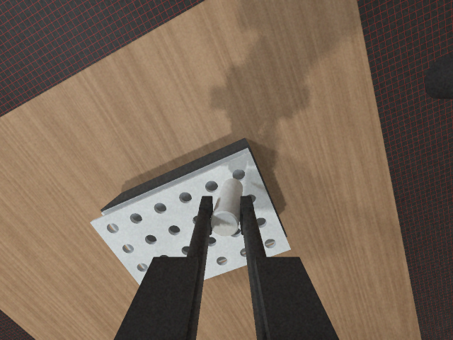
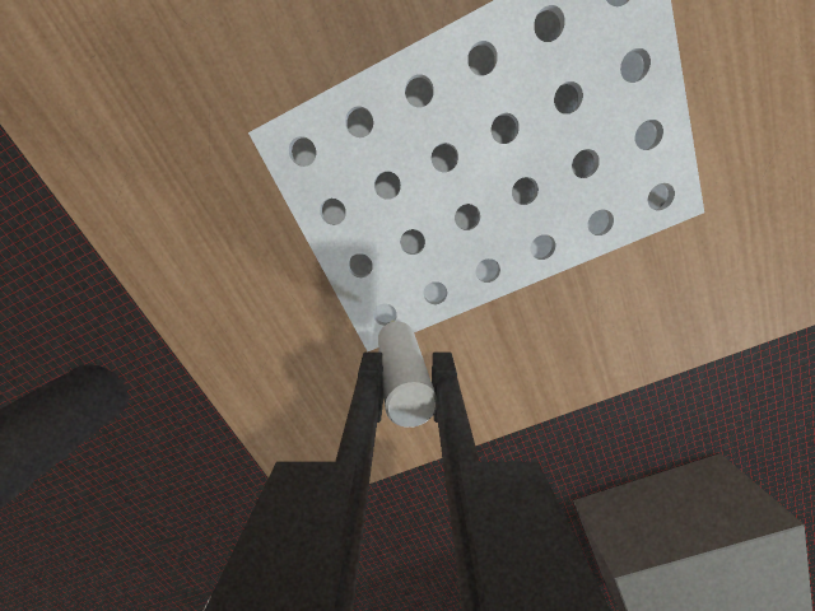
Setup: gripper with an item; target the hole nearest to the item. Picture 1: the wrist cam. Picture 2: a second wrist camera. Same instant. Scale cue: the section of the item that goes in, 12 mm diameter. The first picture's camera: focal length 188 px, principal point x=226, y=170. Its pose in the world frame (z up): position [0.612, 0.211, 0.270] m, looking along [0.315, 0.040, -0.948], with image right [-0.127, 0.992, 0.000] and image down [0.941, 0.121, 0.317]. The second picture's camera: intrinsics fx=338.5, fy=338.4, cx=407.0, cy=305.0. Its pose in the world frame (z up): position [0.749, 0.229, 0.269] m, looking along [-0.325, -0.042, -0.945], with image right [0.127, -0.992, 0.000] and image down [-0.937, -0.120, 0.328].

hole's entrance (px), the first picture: x=238, y=175
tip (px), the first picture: x=234, y=179
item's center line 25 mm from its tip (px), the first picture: x=232, y=189
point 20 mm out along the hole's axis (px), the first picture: x=240, y=182
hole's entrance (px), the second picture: x=385, y=314
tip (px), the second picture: x=392, y=322
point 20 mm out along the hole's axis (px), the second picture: x=382, y=328
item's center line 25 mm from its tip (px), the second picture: x=397, y=341
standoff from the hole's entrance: 11.6 mm
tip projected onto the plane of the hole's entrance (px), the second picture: x=393, y=314
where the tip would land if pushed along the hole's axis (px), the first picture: x=234, y=175
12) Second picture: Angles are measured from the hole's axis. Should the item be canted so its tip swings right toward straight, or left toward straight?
Right
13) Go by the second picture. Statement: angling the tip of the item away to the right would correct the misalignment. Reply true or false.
true
